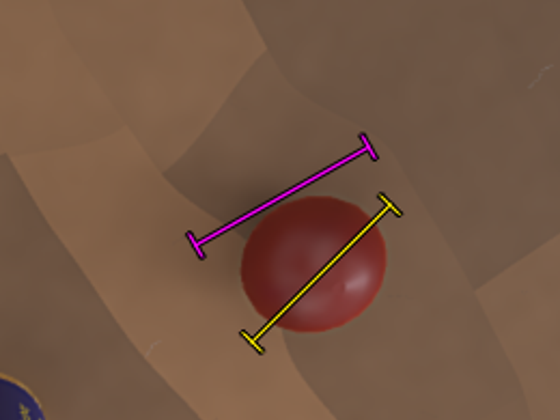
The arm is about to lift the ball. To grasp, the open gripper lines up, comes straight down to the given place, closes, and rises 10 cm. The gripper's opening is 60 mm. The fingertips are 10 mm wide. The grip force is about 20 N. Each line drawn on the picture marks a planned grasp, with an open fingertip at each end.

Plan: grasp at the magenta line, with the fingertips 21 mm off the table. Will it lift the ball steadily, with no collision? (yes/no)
no
